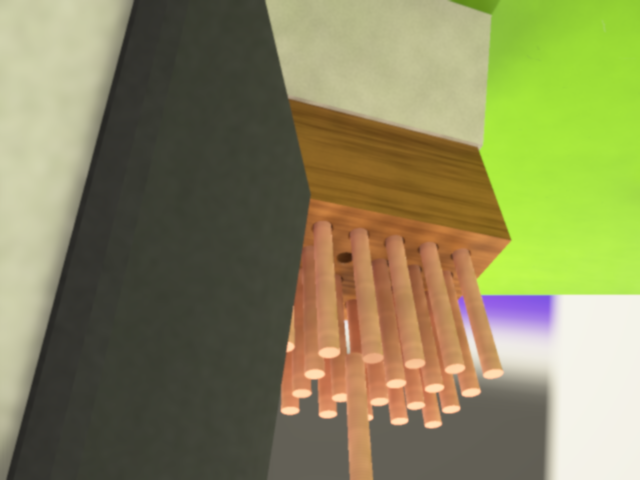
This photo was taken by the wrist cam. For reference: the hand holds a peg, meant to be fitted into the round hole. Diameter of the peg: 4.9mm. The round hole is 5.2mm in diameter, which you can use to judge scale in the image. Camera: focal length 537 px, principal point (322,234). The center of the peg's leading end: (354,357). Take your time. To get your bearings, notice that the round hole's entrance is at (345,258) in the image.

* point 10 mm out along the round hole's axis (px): (348,286)
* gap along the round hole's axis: 32.1 mm
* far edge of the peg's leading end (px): (354,363)
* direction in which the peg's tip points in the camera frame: [-0.01, -0.69, 0.73]
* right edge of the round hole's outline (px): (354,258)
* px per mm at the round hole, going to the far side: 2.1

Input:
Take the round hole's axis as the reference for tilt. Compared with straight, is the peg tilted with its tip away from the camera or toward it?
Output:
It's tilted with its tip away from the camera.
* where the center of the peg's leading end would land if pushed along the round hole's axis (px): (345,259)
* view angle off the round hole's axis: 51°

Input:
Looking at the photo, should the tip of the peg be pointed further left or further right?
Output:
It should be pointed further left.

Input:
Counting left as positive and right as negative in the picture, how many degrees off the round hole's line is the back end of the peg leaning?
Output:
2°
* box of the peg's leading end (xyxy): [344, 352, 364, 363]
